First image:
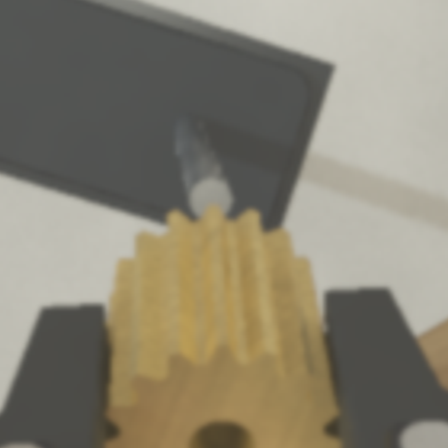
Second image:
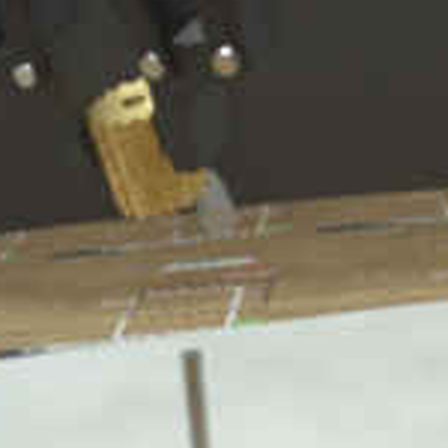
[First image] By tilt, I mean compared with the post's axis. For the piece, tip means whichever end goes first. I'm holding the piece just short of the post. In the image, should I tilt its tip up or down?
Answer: Down
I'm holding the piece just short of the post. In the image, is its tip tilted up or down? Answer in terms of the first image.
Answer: Up
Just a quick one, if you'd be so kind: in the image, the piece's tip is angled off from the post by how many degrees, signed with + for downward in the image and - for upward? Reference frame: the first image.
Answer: -17.3°
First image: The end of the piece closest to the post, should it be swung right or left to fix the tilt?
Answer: It should be swung left.
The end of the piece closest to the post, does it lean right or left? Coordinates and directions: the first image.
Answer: It leans right.
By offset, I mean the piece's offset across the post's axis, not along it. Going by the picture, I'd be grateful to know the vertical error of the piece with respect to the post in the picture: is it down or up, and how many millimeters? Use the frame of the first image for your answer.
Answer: Down, 2 mm
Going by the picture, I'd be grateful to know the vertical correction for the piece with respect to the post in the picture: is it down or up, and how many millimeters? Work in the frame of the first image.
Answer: Up, 2 mm
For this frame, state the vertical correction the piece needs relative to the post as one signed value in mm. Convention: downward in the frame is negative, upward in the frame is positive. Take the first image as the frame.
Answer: +2 mm
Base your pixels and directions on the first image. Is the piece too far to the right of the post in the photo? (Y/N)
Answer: N
